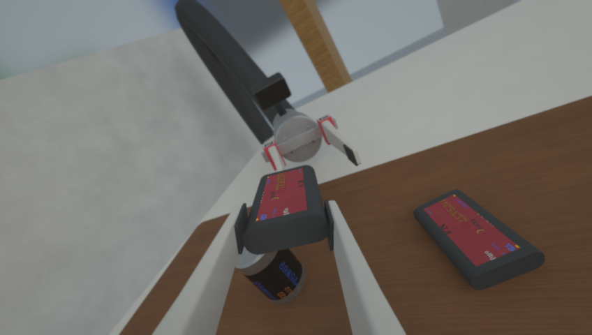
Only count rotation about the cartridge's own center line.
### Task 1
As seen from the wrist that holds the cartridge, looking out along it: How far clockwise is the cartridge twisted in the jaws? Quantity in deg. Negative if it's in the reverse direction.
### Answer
-12
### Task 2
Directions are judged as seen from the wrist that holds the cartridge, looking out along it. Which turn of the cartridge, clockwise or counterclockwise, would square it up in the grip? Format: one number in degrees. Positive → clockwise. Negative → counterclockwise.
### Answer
12
